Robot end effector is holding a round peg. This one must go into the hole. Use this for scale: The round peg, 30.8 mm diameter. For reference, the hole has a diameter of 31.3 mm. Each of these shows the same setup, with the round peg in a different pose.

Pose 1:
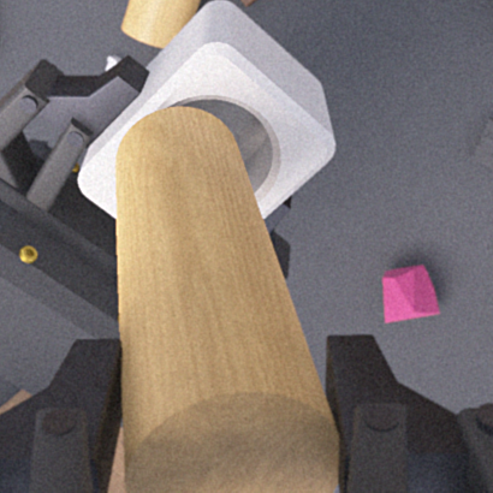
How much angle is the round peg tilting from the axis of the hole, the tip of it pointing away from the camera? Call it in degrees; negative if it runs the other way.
2
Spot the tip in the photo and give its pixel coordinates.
x=177, y=163

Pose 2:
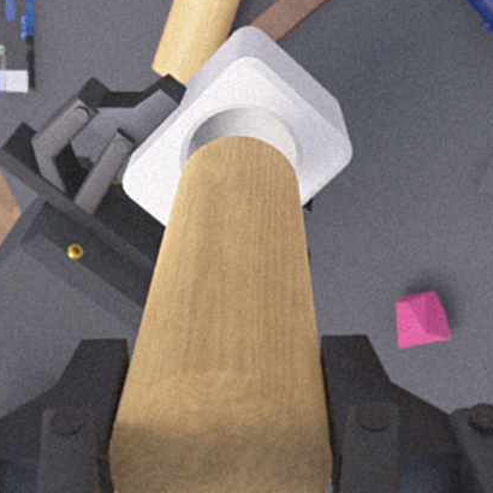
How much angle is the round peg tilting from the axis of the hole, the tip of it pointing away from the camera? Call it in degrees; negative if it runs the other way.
3
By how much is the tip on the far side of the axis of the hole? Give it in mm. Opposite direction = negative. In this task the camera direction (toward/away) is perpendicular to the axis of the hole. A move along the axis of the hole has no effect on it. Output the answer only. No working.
-2.5
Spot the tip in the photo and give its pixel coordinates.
x=238, y=193

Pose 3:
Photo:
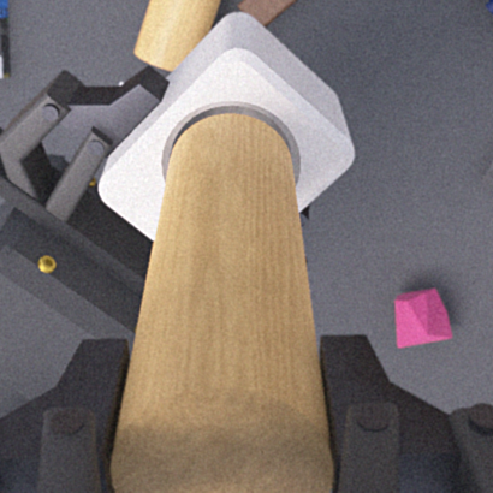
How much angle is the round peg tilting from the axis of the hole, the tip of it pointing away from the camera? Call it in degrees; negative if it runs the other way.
0
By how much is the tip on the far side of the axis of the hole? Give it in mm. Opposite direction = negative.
0.0
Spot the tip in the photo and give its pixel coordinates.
x=230, y=170

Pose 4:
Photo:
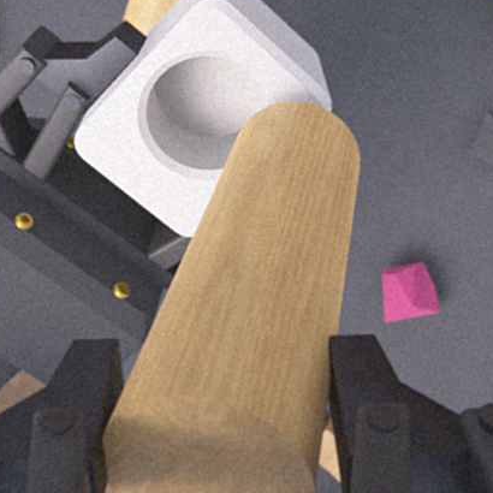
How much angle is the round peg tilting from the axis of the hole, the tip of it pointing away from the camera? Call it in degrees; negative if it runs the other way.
-3
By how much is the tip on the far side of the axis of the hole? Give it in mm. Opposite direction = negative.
8.2
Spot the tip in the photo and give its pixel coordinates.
x=296, y=158

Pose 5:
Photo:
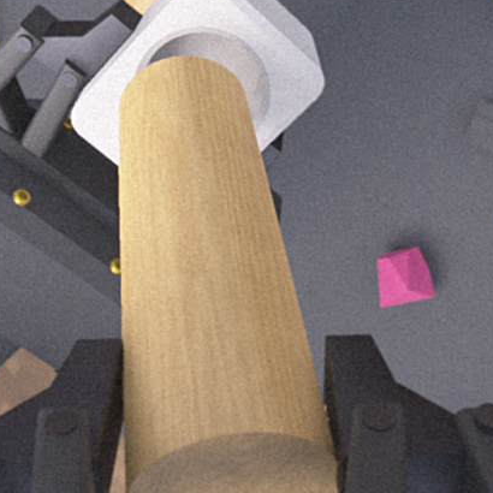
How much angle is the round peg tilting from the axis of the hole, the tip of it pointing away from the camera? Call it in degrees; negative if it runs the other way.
-12
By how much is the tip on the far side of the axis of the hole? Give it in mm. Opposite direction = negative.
-0.2
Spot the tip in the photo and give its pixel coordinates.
x=183, y=111

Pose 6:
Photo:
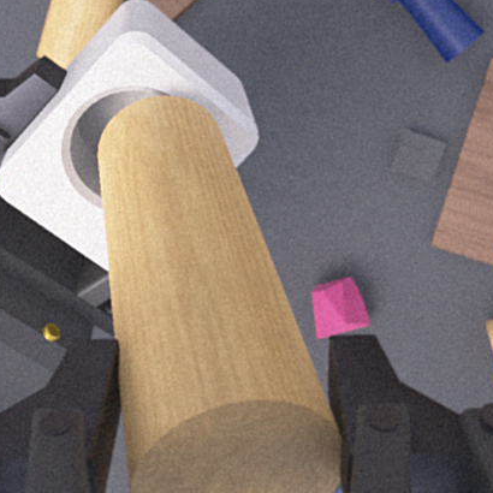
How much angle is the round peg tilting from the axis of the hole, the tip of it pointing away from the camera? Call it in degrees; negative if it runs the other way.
-5
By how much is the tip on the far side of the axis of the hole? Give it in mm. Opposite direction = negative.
-1.0
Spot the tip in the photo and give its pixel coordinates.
x=161, y=152

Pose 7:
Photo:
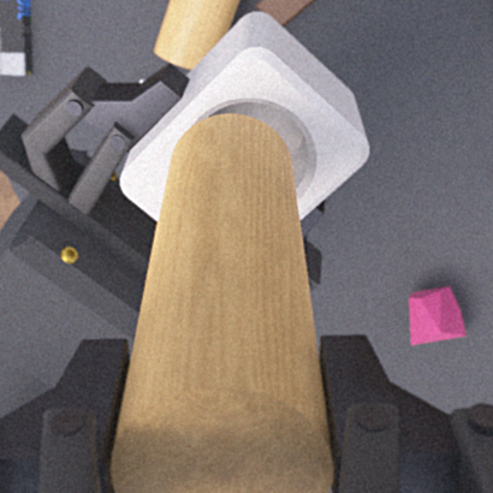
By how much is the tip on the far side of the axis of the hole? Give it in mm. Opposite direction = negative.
-1.1
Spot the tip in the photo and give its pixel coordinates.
x=230, y=170
